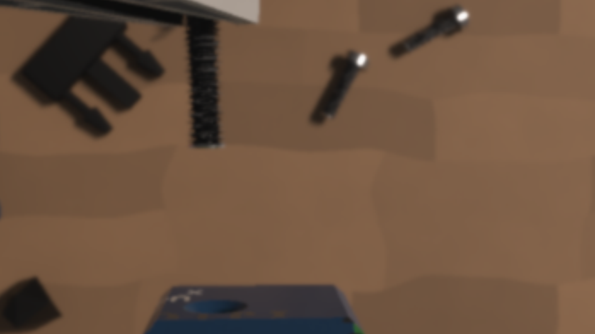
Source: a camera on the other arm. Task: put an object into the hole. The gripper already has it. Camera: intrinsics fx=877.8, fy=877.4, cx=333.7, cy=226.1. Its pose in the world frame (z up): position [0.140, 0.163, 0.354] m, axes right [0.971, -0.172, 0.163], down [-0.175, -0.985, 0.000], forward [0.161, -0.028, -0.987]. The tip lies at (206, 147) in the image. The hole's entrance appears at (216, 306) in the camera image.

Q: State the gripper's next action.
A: Shift the object 1.2 mm right and 3.2 mm to the near side. Then guide it straight in.
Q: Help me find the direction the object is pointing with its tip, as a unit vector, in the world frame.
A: [-0.13, -0.98, -0.15]
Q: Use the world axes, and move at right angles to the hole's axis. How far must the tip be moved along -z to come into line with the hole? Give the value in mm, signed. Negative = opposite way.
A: -3.2
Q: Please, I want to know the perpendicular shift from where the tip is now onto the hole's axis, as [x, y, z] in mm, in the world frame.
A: [1.0, -0.6, 3.2]
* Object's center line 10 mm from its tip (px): (204, 81)
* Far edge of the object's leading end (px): (206, 146)
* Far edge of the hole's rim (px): (215, 301)
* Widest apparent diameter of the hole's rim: 48 px
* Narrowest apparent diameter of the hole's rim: 10 px
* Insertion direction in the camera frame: [-0.01, 0.99, 0.12]
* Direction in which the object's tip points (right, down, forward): [0.02, 0.99, 0.15]
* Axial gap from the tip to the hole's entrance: 24.4 mm
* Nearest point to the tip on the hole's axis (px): (214, 148)
